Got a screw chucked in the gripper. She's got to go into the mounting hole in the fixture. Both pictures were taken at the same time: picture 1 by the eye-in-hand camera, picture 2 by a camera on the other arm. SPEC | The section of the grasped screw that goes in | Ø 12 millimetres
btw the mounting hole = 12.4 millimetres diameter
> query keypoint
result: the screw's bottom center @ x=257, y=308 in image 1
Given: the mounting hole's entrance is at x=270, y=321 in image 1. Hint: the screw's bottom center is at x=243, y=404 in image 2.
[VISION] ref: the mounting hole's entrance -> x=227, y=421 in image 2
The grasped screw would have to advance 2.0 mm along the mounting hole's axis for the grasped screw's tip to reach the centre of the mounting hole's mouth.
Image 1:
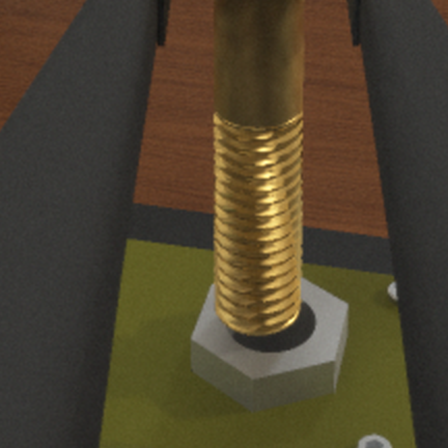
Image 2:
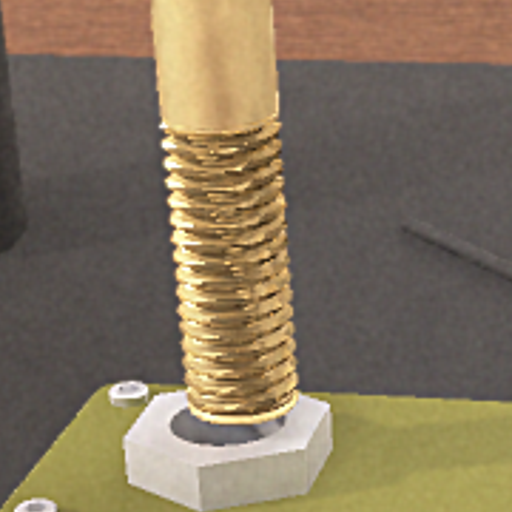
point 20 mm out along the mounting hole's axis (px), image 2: x=212, y=241
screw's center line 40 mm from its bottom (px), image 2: x=213, y=23
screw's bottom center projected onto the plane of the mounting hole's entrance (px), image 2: x=244, y=421
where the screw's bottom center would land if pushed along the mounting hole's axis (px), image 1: x=257, y=320
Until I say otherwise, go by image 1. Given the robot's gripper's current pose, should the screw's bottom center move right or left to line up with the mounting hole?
right
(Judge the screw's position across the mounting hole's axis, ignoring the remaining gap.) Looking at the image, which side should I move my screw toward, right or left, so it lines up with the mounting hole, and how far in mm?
Right, 1.8 mm
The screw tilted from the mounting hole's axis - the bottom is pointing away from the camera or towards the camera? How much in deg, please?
0 degrees
